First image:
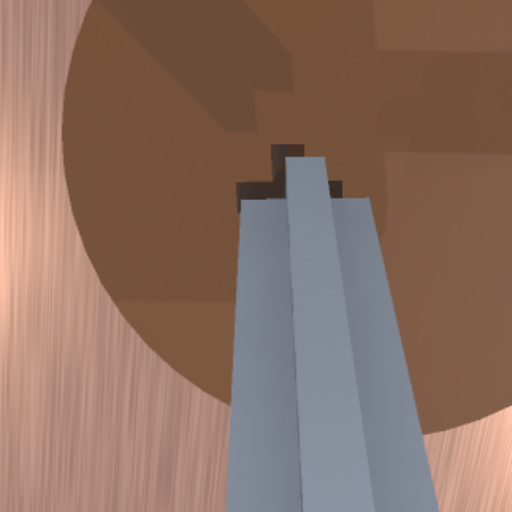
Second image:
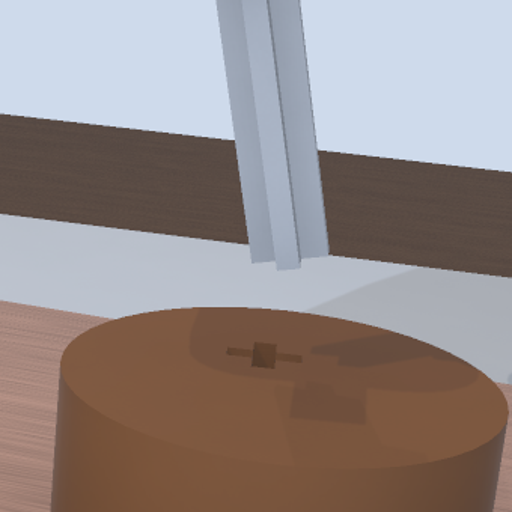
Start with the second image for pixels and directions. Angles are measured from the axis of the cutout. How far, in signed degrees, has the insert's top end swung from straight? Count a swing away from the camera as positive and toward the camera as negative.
-6°
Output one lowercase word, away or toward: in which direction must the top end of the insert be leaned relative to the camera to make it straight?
away
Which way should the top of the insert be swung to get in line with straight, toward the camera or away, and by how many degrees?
Away from the camera, 6°
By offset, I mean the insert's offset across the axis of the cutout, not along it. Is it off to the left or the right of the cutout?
right
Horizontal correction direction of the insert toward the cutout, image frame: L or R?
L
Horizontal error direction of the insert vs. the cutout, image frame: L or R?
R
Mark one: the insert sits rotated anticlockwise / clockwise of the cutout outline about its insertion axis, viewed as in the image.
clockwise
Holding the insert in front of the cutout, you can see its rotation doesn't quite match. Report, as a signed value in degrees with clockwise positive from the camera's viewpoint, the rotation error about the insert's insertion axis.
+2 degrees
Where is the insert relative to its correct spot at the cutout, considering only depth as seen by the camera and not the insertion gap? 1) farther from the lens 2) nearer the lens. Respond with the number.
2
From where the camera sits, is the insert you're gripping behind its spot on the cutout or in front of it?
In front
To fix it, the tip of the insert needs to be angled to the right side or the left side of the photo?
It needs to be angled to the left side.
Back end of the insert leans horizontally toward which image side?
Left
